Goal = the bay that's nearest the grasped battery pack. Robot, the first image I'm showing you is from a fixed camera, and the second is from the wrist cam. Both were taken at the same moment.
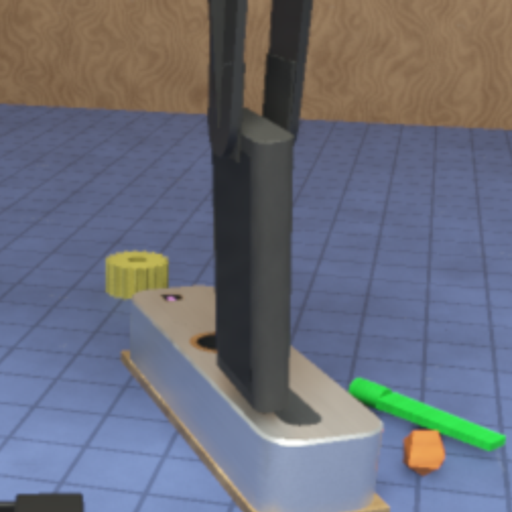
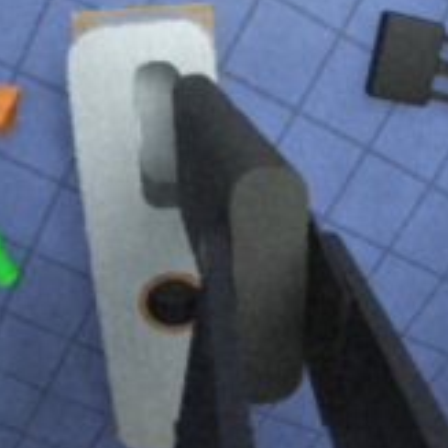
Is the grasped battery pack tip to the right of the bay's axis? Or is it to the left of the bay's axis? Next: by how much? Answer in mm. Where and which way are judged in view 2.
right, 10 mm
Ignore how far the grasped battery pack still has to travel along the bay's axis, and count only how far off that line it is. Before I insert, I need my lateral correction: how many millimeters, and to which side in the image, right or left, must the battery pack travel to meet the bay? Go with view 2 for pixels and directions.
10 mm, left
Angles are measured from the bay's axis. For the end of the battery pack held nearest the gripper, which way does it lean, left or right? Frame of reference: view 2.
right
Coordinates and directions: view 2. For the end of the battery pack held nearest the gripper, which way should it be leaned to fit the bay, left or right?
left
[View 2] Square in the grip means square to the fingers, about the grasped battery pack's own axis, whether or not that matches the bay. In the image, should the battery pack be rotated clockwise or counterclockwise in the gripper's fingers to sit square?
clockwise
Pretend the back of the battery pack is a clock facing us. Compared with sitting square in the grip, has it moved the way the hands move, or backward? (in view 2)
It has moved backward, 4°.
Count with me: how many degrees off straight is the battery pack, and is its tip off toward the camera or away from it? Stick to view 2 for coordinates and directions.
3 degrees, away from the camera.
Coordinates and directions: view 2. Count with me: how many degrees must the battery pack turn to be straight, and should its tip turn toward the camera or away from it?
3 degrees, toward the camera.
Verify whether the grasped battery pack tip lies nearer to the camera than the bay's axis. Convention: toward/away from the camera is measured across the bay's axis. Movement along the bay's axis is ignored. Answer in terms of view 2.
no
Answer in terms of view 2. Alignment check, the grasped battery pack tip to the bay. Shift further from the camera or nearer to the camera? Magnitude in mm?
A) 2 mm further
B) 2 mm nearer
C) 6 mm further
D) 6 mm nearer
B
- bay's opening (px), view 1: (280, 398)
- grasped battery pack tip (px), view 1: (251, 384)
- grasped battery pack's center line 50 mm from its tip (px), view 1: (250, 242)
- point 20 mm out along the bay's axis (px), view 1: (284, 343)
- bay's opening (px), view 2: (161, 137)
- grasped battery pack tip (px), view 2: (196, 149)
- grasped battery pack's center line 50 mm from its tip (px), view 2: (228, 214)
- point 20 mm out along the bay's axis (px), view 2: (160, 161)
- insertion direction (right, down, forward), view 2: [-0.01, -0.35, 0.94]
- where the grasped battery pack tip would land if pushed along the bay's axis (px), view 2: (195, 143)
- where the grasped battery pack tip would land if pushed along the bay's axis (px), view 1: (250, 399)
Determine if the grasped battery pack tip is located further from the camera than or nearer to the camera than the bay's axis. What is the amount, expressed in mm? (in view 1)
nearer, 2 mm
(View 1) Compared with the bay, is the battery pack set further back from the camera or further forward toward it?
Further forward
